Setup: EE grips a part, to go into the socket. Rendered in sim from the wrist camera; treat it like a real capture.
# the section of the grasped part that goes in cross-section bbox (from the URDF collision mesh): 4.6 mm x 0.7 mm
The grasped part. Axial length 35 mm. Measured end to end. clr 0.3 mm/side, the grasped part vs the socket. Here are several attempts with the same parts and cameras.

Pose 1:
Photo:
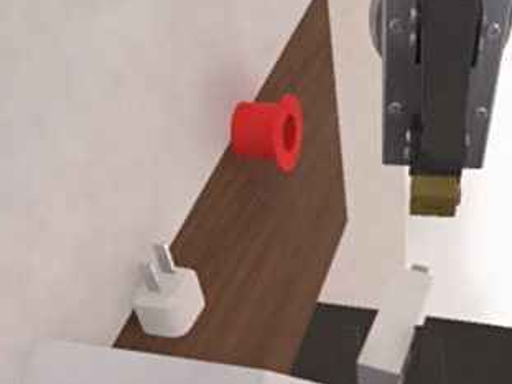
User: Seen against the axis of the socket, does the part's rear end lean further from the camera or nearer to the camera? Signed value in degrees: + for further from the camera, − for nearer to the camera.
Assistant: -13
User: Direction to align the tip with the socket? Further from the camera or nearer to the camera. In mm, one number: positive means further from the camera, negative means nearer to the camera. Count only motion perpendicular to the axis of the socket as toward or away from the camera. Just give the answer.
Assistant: 1.5
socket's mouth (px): (433, 207)
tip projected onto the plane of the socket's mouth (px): (423, 203)

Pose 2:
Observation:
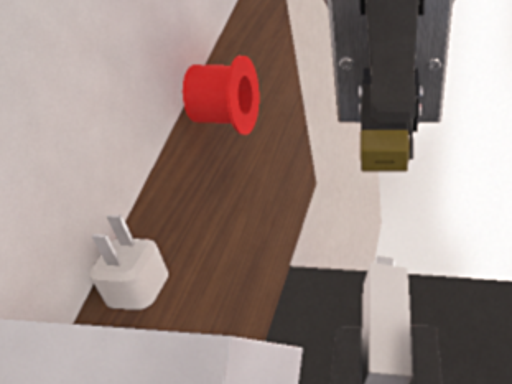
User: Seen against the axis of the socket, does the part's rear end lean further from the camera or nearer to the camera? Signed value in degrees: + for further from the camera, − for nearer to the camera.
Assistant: -12
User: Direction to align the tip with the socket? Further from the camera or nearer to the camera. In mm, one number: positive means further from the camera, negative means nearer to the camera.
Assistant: -4.6
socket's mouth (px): (384, 162)
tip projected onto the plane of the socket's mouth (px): (384, 172)

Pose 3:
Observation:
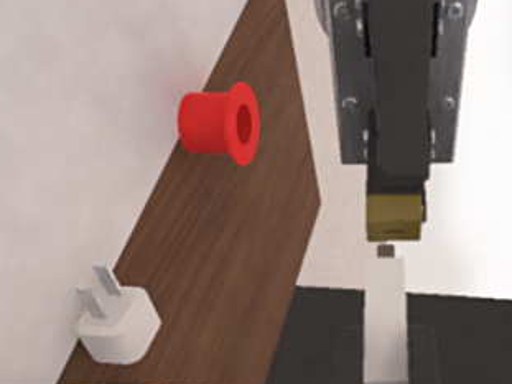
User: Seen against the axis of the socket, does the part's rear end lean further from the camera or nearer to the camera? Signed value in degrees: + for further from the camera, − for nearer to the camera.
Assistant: 0
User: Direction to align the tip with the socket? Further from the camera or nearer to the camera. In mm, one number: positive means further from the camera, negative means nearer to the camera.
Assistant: -5.4
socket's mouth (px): (393, 231)
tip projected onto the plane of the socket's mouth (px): (385, 244)

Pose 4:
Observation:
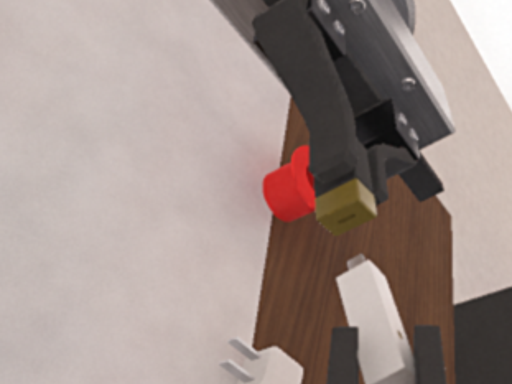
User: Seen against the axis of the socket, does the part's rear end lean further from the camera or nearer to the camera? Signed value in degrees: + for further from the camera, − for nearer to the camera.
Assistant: -5
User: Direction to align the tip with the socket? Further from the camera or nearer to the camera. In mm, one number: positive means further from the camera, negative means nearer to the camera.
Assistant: -1.6
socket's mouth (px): (347, 219)
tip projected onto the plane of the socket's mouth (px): (350, 222)

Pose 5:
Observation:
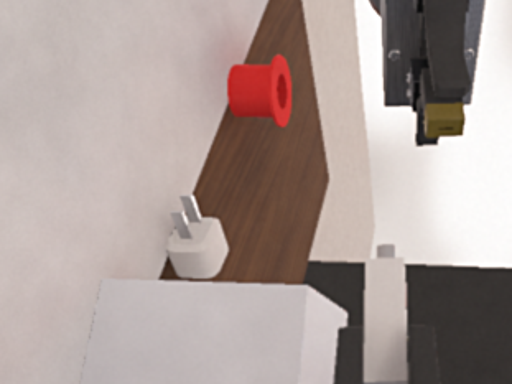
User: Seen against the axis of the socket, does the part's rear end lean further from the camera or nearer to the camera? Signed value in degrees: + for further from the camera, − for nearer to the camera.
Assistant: 0
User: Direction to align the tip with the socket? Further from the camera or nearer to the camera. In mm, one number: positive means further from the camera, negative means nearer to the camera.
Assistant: 23.5
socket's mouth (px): (445, 128)
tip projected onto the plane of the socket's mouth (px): (378, 82)

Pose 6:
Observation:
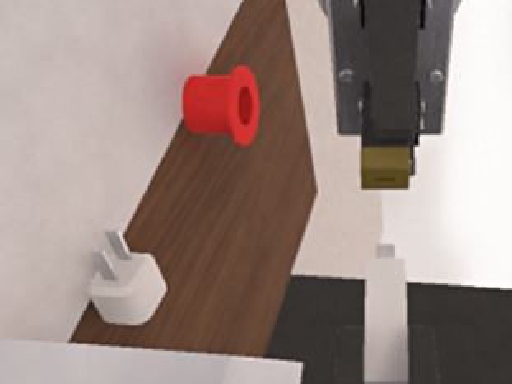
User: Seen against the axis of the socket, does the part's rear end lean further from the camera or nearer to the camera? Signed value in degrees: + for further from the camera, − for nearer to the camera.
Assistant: 0
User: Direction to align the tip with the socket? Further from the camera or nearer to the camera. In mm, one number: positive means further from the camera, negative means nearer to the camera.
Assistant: 0.0
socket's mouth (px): (385, 179)
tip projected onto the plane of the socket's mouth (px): (385, 179)

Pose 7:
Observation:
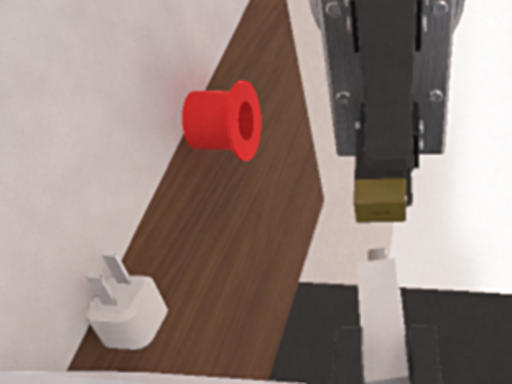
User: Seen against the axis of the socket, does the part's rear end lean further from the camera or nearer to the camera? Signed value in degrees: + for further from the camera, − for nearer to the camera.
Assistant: -4
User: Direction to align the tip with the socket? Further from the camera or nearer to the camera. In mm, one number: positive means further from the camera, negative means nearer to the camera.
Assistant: -1.3
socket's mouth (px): (380, 213)
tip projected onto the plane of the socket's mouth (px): (376, 216)

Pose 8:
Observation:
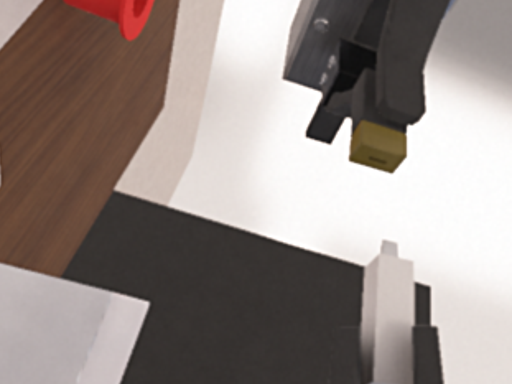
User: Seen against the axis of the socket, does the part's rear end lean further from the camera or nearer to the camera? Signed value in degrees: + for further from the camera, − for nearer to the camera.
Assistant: 0
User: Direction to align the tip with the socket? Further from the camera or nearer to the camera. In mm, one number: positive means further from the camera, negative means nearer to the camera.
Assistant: -4.0
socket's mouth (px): (377, 160)
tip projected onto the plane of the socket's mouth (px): (391, 170)
